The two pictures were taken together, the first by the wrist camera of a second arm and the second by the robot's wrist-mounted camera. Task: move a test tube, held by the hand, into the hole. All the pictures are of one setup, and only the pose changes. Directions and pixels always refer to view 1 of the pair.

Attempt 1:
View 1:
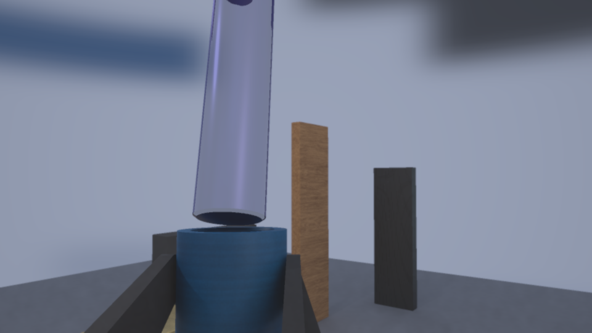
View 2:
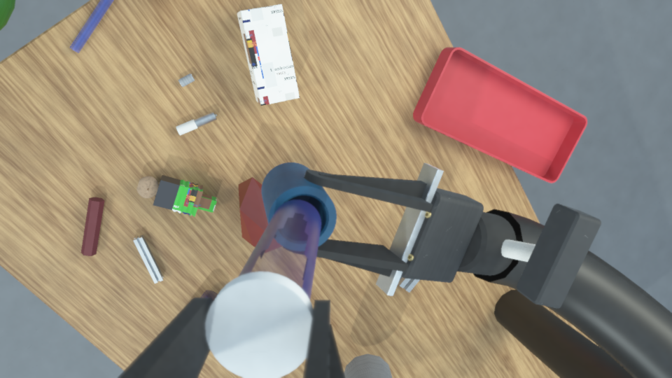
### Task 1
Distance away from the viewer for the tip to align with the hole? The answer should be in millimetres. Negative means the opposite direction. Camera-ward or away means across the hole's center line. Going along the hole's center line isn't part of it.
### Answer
-4
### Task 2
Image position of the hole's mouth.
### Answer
(233, 229)

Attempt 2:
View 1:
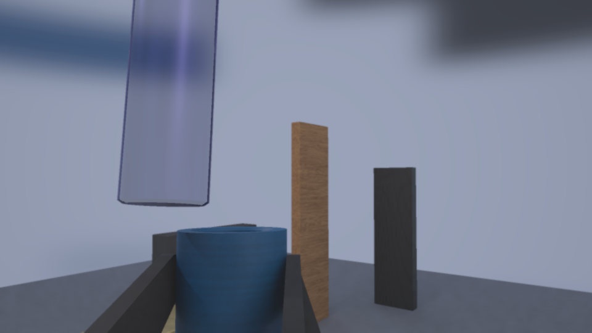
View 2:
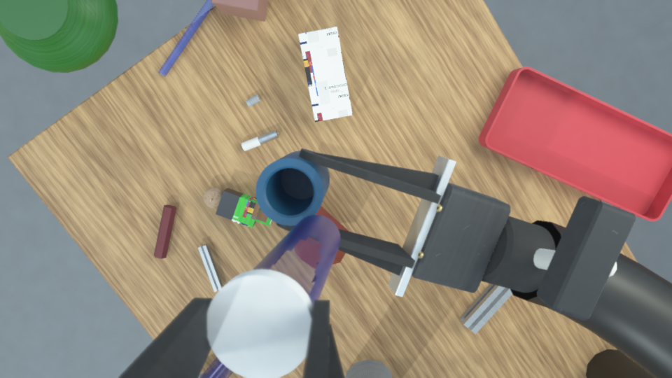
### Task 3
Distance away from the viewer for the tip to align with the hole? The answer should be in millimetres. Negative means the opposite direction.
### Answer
20
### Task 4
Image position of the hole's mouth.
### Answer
(233, 229)

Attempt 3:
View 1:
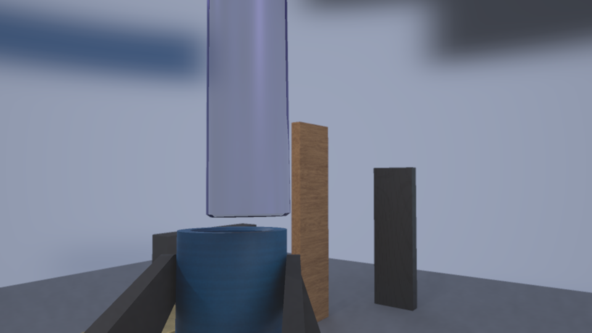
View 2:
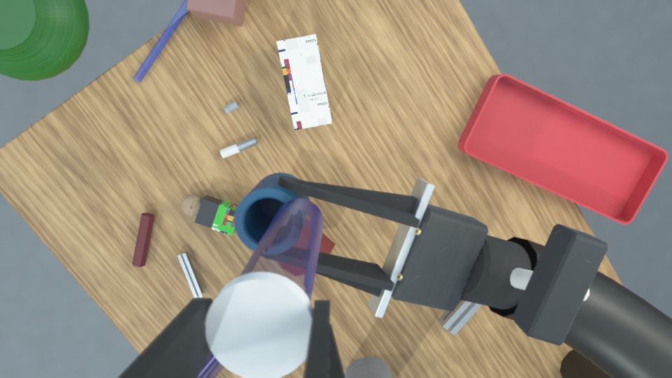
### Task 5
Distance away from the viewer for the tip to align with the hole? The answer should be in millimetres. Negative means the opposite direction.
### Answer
18
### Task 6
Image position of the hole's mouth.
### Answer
(233, 229)

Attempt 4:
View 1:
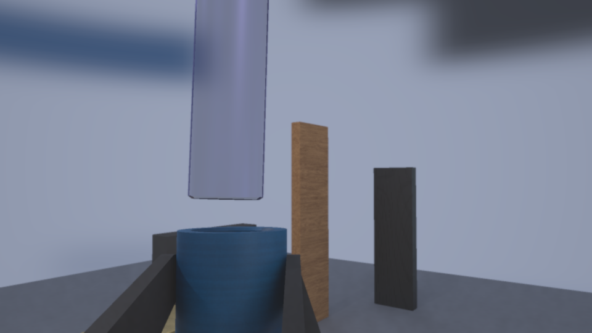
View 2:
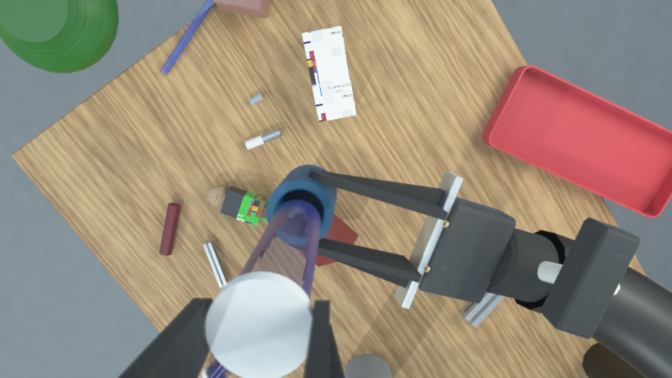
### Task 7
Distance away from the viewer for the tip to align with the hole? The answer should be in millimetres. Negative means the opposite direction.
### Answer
0
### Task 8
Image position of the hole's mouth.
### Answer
(233, 229)

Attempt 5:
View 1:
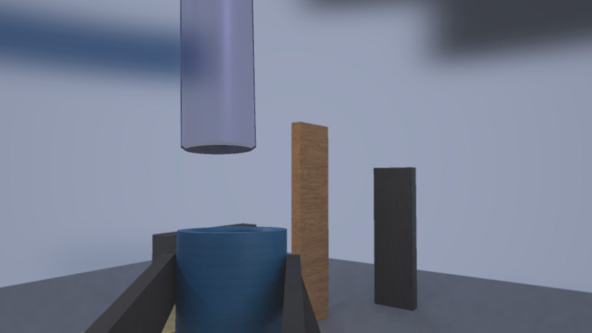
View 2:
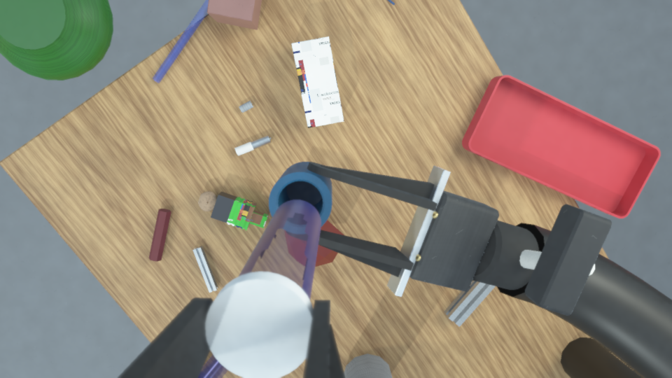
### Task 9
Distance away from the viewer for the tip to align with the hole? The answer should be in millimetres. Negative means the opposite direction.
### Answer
1
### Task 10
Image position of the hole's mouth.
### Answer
(233, 229)

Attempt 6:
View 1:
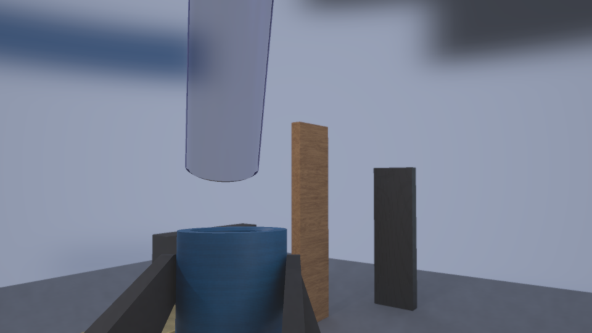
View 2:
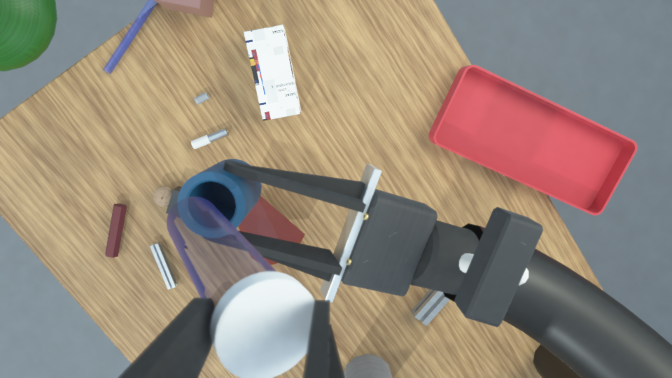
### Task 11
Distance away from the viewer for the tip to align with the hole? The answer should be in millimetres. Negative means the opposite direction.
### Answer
-3
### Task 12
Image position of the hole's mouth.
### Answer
(233, 229)
